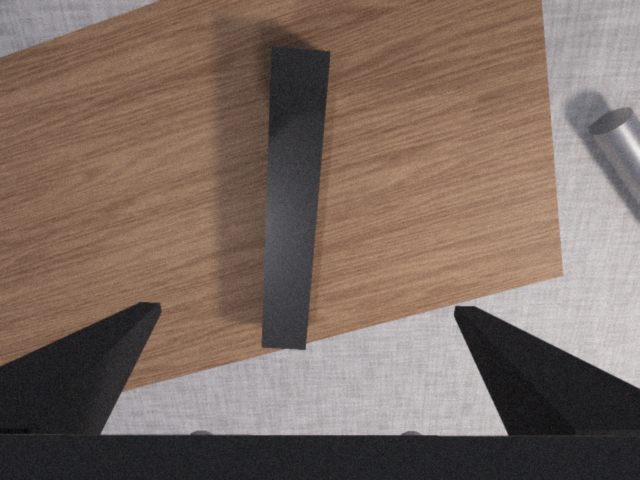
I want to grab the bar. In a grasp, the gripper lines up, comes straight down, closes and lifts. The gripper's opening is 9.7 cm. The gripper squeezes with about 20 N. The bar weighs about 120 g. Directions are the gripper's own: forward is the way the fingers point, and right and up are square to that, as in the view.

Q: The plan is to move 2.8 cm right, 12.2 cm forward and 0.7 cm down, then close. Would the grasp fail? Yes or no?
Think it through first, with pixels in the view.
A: Open fingertips: [277, 215] and [430, 217]
Their height above the table: 0.9 cm
Way in: a finger hits the bar at [274, 226].
Answer: Yes

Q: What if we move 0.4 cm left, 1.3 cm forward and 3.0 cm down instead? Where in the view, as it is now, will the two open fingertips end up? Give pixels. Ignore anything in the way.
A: [171, 357] and [421, 359]
